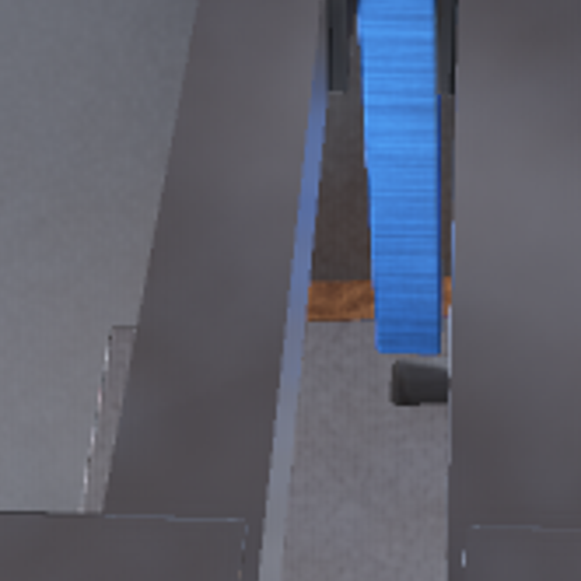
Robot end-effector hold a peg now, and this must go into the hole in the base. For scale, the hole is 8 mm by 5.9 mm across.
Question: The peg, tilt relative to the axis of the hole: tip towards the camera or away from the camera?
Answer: away

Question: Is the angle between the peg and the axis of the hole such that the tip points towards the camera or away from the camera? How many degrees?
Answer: 4° away

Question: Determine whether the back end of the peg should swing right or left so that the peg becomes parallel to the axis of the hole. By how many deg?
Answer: 7° left

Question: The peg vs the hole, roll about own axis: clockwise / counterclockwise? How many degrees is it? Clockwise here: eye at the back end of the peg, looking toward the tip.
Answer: 0°

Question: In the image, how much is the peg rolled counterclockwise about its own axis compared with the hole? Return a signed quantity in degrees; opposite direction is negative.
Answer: 0

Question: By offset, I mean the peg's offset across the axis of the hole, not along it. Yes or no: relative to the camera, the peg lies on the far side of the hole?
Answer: No

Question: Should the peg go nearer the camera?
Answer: No

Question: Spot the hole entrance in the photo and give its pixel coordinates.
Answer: [425, 381]

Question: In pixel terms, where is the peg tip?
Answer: [409, 335]

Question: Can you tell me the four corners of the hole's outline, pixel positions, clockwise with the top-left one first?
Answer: [392, 359], [460, 356], [459, 403], [389, 406]

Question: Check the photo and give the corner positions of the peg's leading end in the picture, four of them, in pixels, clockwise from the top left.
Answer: [383, 318], [438, 319], [436, 353], [381, 351]

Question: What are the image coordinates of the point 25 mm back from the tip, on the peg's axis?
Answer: [405, 213]

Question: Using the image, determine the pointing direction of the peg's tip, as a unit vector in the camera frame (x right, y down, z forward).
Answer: [0.01, 0.68, 0.73]

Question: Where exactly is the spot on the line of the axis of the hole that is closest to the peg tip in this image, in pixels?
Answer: [411, 328]

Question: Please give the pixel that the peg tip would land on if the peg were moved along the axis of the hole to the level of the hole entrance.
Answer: [424, 388]

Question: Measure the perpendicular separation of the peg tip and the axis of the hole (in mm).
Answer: 0.9
